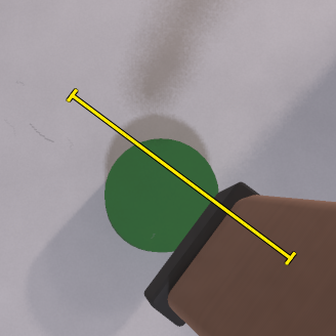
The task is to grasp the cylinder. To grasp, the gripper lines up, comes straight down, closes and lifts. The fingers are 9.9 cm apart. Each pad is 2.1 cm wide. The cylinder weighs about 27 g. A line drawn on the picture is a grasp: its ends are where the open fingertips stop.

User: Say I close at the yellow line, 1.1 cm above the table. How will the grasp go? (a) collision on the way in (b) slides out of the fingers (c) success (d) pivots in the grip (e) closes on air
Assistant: c
